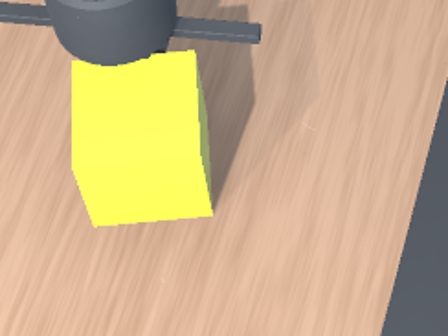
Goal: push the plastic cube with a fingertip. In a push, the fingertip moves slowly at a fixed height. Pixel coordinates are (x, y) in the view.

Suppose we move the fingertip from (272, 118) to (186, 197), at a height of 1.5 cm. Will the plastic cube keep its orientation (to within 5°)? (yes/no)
no
